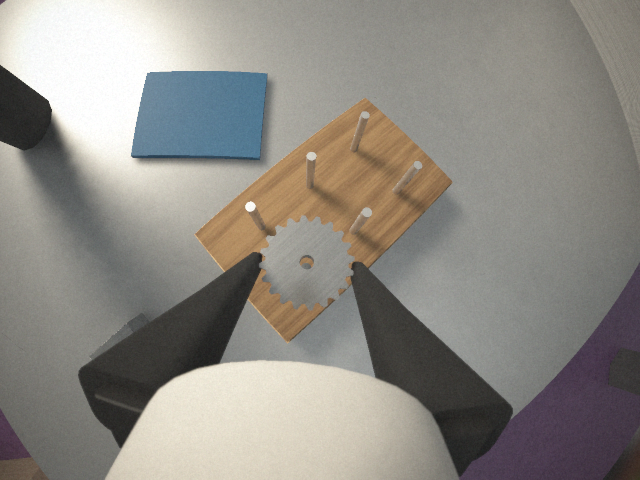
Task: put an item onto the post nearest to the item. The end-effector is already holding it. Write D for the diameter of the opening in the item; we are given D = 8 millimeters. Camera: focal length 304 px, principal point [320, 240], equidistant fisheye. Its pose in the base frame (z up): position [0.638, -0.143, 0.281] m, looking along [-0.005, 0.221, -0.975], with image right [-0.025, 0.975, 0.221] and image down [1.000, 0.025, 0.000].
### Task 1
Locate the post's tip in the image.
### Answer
[306, 268]
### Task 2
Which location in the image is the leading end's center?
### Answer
[306, 264]
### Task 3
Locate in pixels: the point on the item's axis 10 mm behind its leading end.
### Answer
[306, 262]
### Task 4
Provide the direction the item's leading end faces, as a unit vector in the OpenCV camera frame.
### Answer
[-0.06, 0.18, 0.98]
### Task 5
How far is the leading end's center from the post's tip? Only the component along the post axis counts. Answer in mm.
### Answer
Can't tell exactly when looking along the axis: roughly 10 to 31 mm. A side view would help.
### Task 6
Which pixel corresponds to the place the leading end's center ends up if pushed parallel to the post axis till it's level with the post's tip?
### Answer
[306, 267]
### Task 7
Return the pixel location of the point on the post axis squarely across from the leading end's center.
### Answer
[306, 264]
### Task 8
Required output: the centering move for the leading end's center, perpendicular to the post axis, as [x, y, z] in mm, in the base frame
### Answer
[0.2, -0.2, 0.0]
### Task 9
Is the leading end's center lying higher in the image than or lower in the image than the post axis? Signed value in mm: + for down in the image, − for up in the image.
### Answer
-0.2
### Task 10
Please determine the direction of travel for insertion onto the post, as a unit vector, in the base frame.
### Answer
[0.18, 0.17, -0.97]
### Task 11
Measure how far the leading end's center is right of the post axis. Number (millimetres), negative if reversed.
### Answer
0.2
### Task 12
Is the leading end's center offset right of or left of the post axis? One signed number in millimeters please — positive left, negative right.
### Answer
-0.2
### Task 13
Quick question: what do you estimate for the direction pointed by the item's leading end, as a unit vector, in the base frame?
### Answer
[0.18, 0.17, -0.97]
